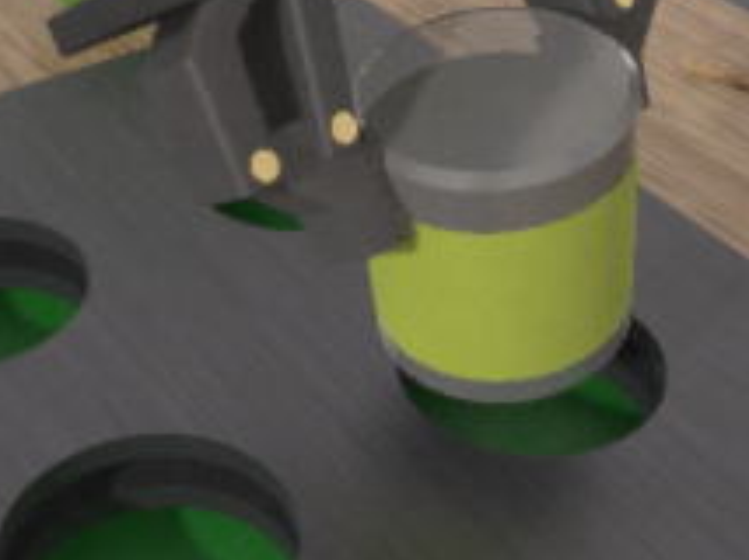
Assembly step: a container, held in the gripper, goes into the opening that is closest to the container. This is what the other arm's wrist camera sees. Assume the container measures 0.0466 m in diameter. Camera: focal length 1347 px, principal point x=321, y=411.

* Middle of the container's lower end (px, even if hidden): x=502, y=314
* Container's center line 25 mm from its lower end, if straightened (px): x=513, y=203
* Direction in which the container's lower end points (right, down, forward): [0.14, 0.64, 0.75]
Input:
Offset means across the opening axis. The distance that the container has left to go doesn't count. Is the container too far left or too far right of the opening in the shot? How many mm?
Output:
Left, 6.1 mm
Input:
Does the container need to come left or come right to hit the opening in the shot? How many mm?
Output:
Right, 6.1 mm
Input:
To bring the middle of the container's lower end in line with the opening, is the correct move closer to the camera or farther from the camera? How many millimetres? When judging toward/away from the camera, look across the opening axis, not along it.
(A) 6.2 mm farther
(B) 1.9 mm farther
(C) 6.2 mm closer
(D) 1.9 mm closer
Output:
A
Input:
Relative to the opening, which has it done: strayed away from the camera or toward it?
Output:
toward
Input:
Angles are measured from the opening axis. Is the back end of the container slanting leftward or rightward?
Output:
It slants leftward.
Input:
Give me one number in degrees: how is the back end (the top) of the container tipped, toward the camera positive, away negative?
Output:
+8°
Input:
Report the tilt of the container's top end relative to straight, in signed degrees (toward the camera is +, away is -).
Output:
+8°
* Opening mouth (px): x=530, y=361
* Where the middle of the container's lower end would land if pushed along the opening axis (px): x=496, y=378
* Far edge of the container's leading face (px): x=510, y=237
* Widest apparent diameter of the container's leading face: 229 px
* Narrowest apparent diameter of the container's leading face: 163 px
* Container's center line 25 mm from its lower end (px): x=497, y=214
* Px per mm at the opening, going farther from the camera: 3.3
